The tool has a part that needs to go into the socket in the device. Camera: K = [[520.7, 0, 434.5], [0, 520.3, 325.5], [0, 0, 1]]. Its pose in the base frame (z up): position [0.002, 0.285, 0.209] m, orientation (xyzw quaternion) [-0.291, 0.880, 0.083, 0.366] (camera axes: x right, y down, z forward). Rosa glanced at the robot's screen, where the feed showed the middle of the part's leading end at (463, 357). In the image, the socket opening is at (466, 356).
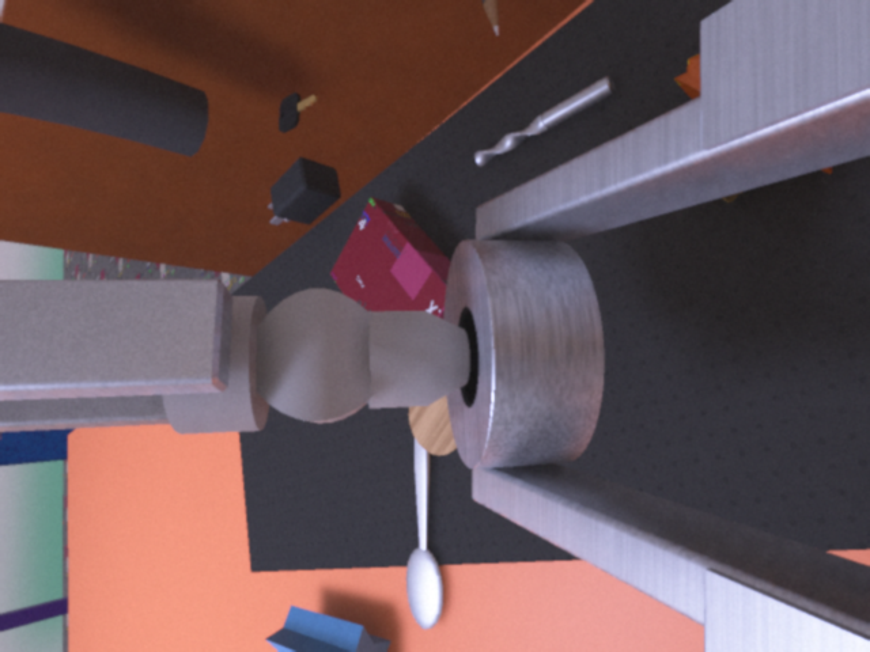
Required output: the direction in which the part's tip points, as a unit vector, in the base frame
[-0.45, -0.40, -0.80]

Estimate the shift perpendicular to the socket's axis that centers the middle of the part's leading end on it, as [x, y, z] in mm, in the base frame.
[0.0, 0.0, 0.0]
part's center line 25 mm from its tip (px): (374, 359)
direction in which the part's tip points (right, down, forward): [0.99, -0.02, 0.16]
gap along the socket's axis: 0.9 mm
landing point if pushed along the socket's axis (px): (466, 356)
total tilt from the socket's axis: 0.0°
